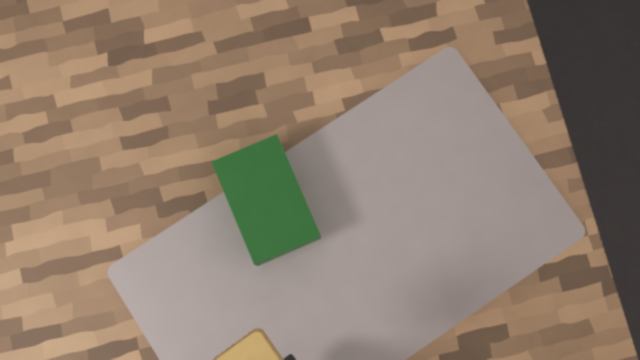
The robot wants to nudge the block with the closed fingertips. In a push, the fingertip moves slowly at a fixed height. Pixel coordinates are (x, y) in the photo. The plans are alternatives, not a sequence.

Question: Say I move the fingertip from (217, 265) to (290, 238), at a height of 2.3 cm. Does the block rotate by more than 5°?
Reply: Yes

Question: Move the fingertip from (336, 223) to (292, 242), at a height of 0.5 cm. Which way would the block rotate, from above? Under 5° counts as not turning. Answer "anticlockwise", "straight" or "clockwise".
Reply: clockwise

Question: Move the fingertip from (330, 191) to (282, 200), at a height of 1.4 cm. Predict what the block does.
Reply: It slides along with almost no turn.
